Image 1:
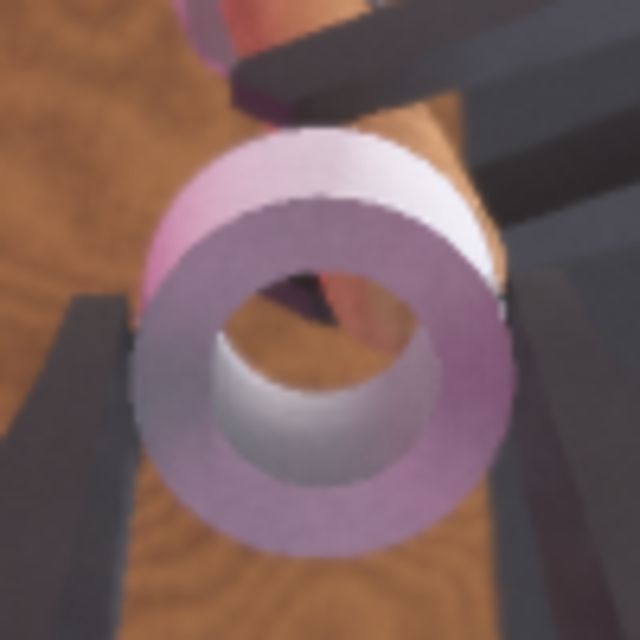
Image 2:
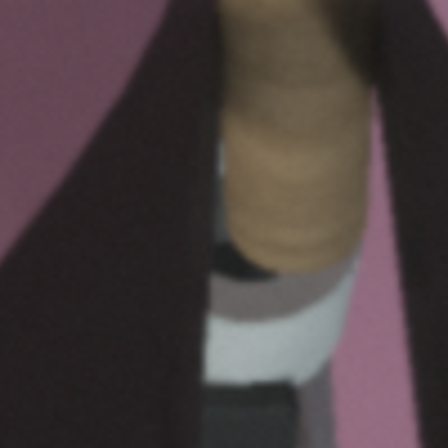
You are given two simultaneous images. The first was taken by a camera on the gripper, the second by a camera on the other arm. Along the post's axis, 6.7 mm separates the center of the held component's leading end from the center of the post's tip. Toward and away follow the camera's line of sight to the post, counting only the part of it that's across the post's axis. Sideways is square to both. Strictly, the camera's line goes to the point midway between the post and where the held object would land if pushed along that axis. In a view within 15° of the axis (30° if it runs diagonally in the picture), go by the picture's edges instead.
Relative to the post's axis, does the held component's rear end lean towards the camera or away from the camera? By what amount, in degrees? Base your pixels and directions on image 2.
away, 6.6°

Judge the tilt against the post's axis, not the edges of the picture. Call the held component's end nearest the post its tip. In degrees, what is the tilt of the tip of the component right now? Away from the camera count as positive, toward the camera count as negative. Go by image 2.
-6.6°

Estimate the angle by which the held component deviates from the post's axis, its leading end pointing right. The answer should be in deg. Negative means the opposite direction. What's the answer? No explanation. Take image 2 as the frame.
+4.9

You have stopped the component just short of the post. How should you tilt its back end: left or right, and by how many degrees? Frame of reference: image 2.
Right, 4.9°

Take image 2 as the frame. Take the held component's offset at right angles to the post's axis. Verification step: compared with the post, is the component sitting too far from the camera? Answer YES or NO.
YES

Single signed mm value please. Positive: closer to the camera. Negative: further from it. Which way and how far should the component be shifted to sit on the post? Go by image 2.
6.1

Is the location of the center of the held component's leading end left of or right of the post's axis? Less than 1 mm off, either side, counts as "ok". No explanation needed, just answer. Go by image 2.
left
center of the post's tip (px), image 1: [422, 288]
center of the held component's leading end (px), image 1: [319, 295]
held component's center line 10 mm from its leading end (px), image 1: [322, 365]
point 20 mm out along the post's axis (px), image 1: [500, 457]
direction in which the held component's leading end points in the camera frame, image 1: [-0.06, -0.25, 0.97]
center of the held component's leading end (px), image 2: [249, 219]
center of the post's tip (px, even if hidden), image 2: [296, 231]
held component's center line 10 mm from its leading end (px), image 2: [240, 285]
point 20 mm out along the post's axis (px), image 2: [295, 391]
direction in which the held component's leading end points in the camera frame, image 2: [0.12, -0.66, -0.74]
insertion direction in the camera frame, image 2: [0.03, -0.74, -0.67]
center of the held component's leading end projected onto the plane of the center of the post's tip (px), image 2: [248, 162]
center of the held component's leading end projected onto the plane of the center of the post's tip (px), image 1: [301, 245]

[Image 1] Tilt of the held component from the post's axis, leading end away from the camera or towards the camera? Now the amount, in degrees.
away, 6.6°

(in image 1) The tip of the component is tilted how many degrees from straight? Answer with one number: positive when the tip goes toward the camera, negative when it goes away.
-6.6°

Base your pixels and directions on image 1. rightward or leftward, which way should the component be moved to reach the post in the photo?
rightward

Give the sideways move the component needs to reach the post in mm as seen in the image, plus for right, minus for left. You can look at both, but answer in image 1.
+5.0 mm
